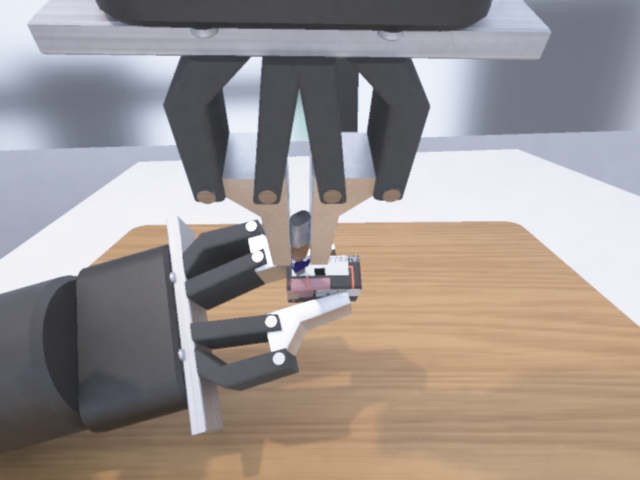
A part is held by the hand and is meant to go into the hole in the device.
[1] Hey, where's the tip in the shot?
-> [299, 272]

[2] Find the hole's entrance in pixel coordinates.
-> [319, 271]

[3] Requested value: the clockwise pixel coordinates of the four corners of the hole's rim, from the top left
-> [314, 268], [325, 268], [325, 275], [314, 275]

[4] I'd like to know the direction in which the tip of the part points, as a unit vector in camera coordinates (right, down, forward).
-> [-0.05, 0.34, 0.94]

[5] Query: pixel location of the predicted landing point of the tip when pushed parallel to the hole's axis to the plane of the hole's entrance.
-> [299, 272]

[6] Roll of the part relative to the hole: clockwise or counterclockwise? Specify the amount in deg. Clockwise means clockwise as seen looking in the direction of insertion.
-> 28° counterclockwise

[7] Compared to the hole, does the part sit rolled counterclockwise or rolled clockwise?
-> Counterclockwise

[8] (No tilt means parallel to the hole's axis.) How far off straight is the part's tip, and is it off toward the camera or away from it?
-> 2°, away from the camera

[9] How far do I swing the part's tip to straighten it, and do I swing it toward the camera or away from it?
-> 2°, toward the camera

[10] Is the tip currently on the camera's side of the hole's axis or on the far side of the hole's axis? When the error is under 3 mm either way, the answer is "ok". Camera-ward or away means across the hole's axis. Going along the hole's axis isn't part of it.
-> ok

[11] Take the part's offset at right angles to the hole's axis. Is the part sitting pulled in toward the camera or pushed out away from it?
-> Pulled in toward the camera, 1.0 mm.

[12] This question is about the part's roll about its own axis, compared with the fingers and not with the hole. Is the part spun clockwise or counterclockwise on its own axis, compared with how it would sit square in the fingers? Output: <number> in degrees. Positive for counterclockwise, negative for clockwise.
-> 28
